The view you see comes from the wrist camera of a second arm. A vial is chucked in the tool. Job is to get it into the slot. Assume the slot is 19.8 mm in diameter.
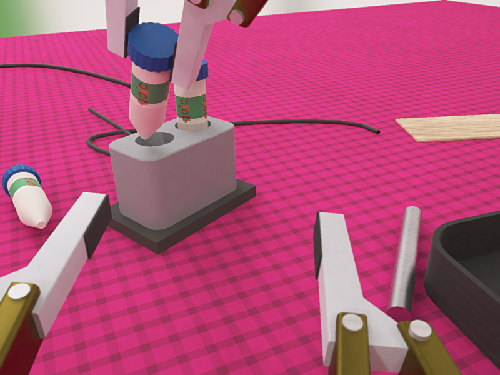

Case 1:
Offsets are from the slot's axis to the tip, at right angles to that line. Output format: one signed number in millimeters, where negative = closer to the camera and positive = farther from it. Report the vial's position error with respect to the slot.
-6.1
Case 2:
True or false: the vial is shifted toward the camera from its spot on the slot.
True
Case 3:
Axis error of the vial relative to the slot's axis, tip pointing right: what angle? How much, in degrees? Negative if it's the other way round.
-8.8
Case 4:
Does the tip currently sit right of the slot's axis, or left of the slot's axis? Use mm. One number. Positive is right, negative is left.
-4.6
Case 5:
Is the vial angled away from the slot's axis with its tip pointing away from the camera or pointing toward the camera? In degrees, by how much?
31.2 degrees away
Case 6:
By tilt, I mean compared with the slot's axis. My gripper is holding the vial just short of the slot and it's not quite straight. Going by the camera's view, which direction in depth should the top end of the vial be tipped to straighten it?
Away from the camera
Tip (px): (144, 136)
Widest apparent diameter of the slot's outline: 40 px
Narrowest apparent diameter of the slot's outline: 14 px
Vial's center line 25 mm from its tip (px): (148, 101)
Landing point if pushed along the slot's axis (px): (146, 144)
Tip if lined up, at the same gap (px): (153, 130)
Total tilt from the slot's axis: 32.3 degrees
